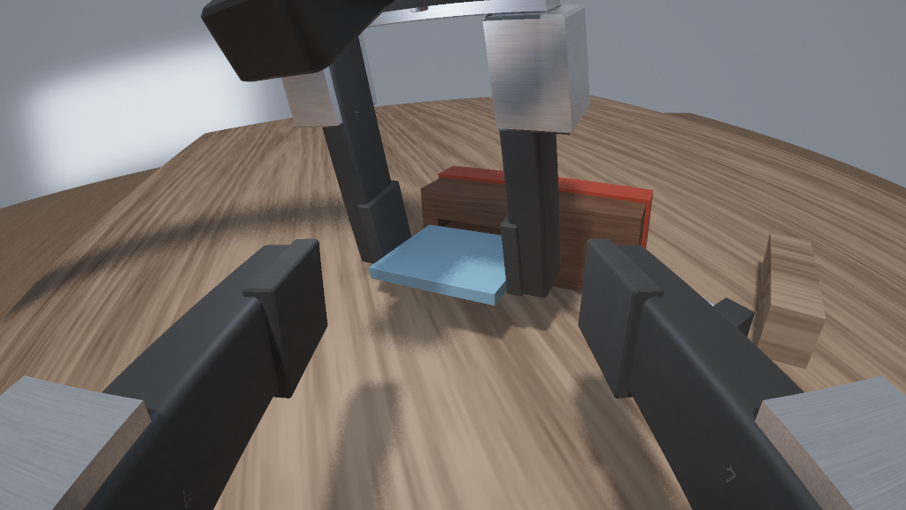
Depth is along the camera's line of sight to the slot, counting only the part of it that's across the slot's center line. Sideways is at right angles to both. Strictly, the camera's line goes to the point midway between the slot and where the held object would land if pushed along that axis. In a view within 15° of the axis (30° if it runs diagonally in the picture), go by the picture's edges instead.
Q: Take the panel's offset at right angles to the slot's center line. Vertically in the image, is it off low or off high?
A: High

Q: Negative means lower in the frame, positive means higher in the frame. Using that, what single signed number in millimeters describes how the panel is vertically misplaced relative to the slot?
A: +1.4 mm
